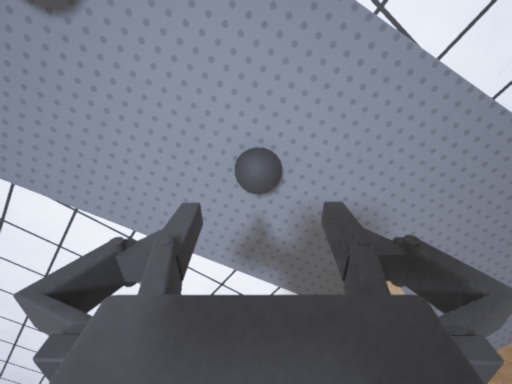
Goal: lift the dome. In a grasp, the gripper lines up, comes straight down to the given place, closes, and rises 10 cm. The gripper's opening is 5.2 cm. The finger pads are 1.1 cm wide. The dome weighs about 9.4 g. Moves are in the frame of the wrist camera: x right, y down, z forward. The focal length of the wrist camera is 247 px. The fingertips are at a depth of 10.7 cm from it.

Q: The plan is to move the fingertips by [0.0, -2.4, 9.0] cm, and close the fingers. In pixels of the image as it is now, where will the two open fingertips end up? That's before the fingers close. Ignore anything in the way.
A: [226, 173] and [291, 172]

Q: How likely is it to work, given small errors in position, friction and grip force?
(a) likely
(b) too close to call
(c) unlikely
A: a

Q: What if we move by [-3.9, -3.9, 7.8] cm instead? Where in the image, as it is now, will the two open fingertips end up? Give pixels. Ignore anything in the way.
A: [172, 152] and [241, 151]

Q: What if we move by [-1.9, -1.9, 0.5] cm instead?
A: [163, 172] and [277, 170]

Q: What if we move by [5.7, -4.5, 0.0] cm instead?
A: [332, 109] and [453, 107]

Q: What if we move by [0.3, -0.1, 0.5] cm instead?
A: [211, 209] and [326, 208]
